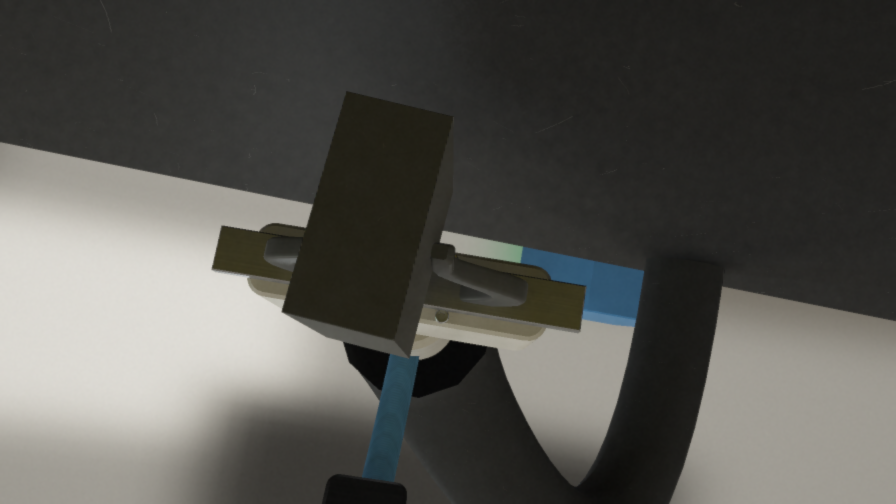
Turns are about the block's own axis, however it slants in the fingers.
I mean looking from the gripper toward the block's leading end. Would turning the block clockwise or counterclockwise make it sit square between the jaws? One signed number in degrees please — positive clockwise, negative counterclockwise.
5
